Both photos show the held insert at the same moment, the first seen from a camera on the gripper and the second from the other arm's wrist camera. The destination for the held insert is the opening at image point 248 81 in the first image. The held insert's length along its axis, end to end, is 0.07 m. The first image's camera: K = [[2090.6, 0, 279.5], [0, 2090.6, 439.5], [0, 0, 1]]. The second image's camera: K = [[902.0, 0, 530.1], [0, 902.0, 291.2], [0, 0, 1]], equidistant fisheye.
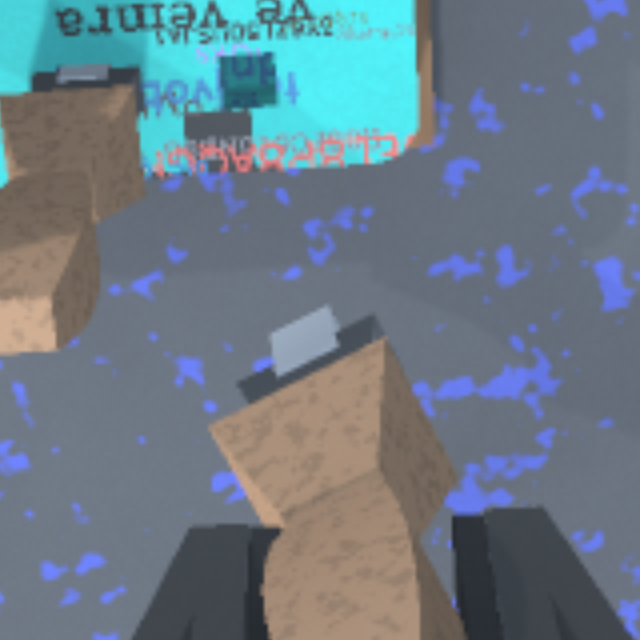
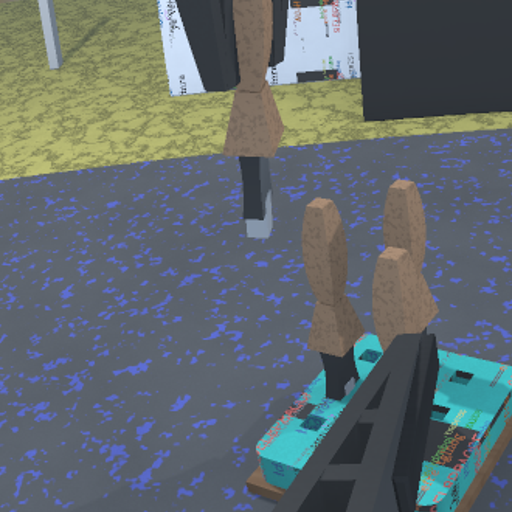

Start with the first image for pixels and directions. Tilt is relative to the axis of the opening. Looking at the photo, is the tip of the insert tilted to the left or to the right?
To the left.
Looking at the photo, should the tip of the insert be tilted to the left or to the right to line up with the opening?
To the right.
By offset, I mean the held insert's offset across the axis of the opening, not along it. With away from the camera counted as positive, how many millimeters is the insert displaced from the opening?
1.5 mm
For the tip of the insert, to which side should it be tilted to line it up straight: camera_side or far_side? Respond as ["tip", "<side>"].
["tip", "camera_side"]
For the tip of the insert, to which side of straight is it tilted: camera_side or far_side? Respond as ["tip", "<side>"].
["tip", "far_side"]
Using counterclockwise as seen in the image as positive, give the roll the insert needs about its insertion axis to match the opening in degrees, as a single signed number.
-23
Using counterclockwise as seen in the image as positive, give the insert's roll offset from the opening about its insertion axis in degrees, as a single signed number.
23
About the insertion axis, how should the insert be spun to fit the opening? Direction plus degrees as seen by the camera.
CW 23°
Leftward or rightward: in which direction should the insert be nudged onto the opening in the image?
Leftward
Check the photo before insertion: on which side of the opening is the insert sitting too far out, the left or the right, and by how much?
The right, 6.8 mm
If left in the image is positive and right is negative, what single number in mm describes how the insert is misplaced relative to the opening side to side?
-6.8 mm
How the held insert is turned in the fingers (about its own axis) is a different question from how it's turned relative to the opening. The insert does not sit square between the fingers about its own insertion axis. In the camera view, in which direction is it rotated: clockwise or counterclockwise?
Counterclockwise
